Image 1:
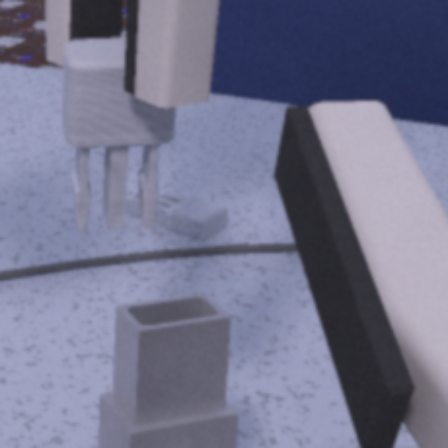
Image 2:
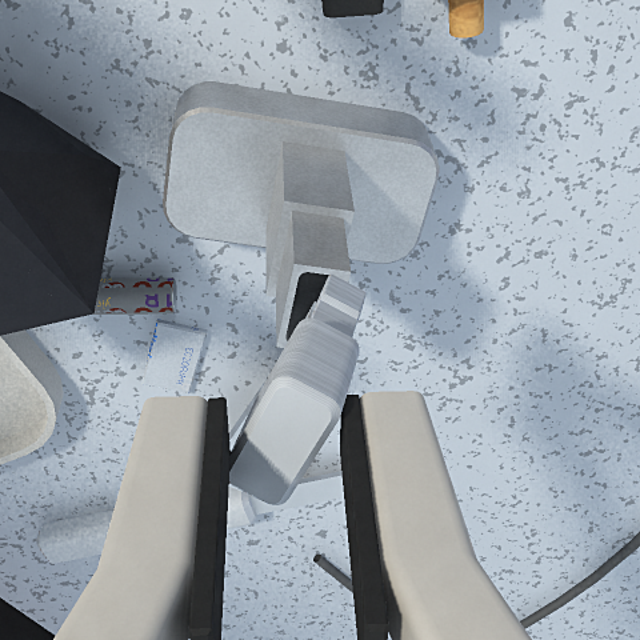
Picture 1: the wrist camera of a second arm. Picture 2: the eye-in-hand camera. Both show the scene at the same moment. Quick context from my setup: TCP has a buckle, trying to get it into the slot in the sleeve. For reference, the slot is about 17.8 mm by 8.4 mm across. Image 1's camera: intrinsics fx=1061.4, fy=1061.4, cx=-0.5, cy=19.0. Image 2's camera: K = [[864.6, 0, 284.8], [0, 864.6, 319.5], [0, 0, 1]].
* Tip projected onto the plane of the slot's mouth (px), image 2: (322, 248)
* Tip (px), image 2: (329, 316)
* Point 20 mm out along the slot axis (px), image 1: (177, 220)
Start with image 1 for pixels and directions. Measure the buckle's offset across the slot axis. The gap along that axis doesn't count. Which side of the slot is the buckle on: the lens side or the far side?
the lens side
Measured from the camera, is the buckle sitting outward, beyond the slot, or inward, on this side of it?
Inward
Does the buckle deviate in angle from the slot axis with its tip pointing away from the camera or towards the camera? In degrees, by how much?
Away, 16°
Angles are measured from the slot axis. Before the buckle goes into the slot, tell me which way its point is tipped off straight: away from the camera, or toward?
Away
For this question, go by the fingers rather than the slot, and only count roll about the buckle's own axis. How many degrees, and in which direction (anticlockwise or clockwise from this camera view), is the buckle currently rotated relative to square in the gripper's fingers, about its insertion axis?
26°, clockwise
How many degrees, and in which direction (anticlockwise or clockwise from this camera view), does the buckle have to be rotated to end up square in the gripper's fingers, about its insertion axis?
26°, anticlockwise
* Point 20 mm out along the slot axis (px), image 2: (317, 374)
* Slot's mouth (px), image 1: (172, 311)
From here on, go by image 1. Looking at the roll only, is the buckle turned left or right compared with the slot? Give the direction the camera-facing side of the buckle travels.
Left
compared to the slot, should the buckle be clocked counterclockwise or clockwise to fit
counterclockwise
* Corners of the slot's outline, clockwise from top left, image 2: (300, 270), (342, 276), (324, 347), (284, 342)
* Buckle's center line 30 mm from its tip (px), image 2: (292, 412)
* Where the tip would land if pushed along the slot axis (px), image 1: (109, 323)
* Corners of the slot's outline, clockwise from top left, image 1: (124, 307), (201, 296), (221, 314), (142, 326)
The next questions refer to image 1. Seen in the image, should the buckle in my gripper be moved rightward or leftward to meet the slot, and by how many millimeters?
Rightward, 12.7 mm
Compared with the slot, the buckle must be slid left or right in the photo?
Right
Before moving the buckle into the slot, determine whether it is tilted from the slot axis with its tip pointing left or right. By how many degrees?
Left, 1°
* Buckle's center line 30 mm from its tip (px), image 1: (119, 90)
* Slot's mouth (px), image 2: (312, 310)
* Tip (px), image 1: (113, 219)
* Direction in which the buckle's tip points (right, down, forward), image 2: [0.22, -0.45, 0.87]
